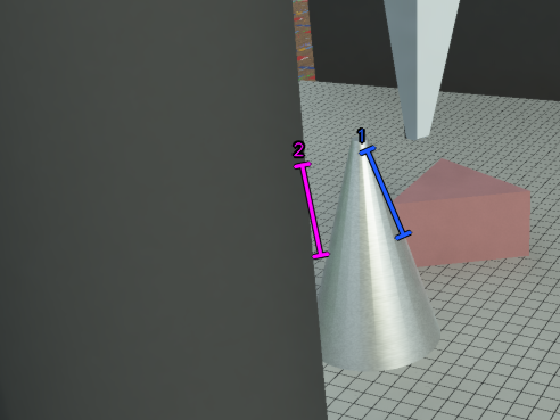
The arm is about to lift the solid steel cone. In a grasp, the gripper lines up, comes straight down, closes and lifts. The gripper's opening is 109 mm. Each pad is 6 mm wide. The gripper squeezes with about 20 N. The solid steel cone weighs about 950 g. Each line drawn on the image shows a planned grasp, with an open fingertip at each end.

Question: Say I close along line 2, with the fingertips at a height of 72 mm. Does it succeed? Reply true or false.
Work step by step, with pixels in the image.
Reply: Open fingertips: (302, 165) and (320, 255)
Way in: clear.
Between the pads: nothing. They close 10 mm to the side of it.
Answer: false
